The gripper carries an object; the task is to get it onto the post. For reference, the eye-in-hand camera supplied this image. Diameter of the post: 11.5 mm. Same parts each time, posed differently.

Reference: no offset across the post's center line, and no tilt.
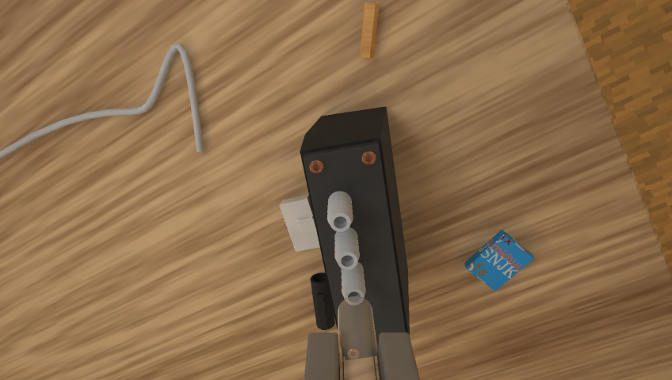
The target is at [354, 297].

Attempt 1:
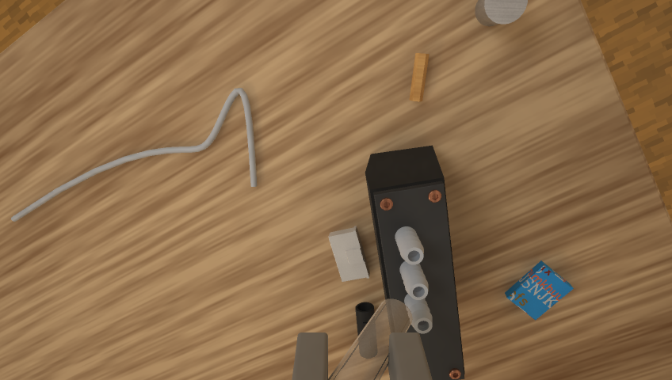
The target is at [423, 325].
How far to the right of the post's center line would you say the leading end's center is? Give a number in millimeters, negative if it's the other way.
-10.6
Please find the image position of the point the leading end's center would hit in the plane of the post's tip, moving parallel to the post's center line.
[389, 288]
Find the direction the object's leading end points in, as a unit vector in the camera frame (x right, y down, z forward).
[0.47, -0.32, 0.82]
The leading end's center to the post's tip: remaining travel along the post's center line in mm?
22.0 mm

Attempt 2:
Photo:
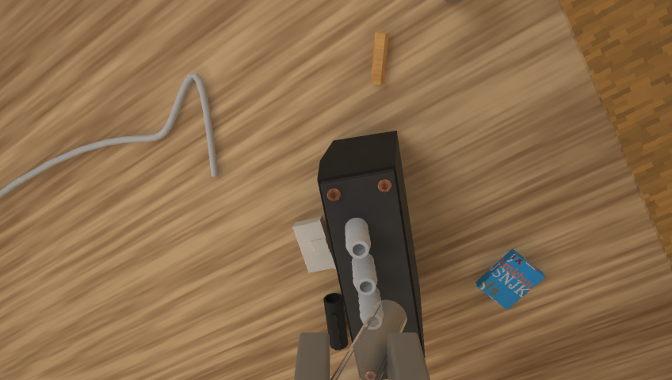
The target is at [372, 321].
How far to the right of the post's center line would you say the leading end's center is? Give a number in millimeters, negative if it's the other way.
8.3
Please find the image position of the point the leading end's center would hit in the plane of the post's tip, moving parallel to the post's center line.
[386, 298]
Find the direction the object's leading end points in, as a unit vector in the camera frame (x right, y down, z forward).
[0.40, -0.29, 0.87]
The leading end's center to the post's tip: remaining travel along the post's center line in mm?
12.6 mm
